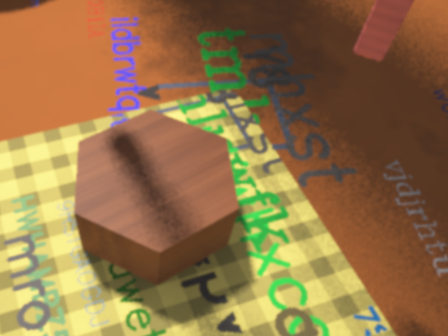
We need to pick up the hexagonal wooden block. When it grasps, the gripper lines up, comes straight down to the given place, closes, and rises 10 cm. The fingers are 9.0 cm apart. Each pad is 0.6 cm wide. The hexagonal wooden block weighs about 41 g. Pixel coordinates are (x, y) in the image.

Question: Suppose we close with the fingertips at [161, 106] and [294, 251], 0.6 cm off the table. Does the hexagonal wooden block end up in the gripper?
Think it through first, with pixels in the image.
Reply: Way in: clear.
The fingers overlap it by 2.0 cm from their tips.
They only catch its edge, so the first finger pushes it aside.
Answer: No
